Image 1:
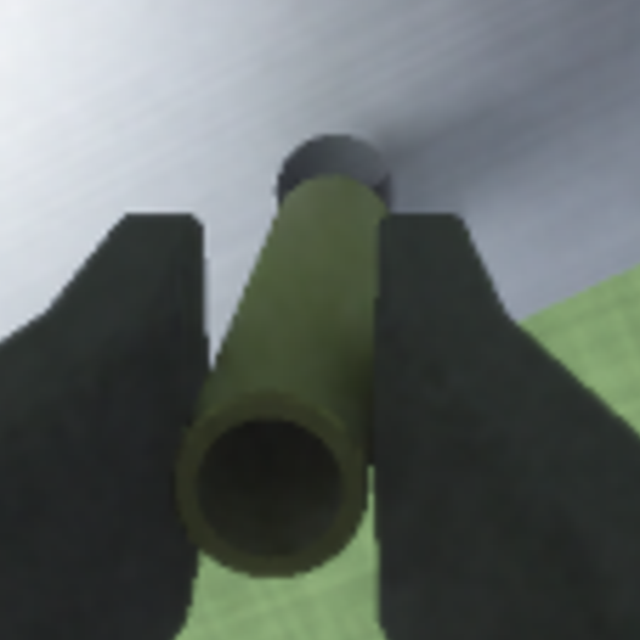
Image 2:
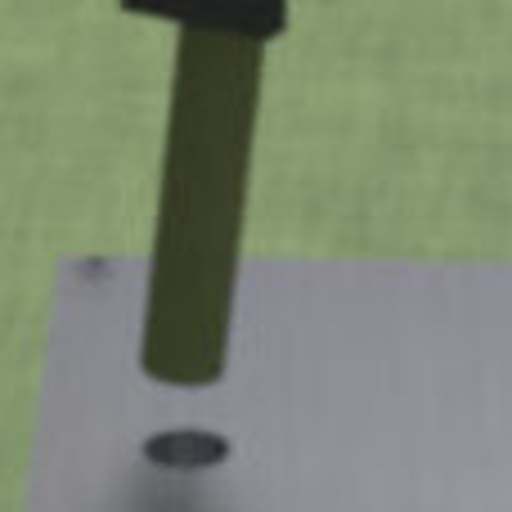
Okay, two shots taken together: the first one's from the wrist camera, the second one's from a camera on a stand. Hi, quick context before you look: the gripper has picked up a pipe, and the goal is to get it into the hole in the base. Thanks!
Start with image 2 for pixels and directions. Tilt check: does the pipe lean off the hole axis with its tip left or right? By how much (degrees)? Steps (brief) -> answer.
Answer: Tip at (181, 367)
30 mm back along its center line: (207, 154)
If it were straight, that would be at (182, 149)
The difference has a component of 25.0 px right
At about 8.05 px/mm, that's 25.0 / 8.05 = 3.1 mm
Its rear end leans asin(3.1 / 30) = 6° that way, so its tip points left
So: 6° left

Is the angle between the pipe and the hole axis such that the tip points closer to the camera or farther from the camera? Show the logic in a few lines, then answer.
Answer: If it were straight, the pipe would be seen about 65° from end-on
It's seen about 63° from end-on
Its rear end leans 65 - 63 = 2° closer to the camera, so its tip points farther from the camera
So: Farther
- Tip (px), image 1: (332, 235)
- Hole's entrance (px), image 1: (335, 192)
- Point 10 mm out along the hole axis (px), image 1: (332, 222)
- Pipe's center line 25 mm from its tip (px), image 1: (317, 295)
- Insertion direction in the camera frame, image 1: [0.00, -0.37, 0.93]
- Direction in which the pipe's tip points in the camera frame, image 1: [0.02, -0.27, 0.96]
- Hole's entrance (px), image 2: (186, 448)
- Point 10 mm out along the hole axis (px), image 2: (187, 378)
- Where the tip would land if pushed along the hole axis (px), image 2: (181, 447)
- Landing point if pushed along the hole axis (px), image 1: (336, 200)
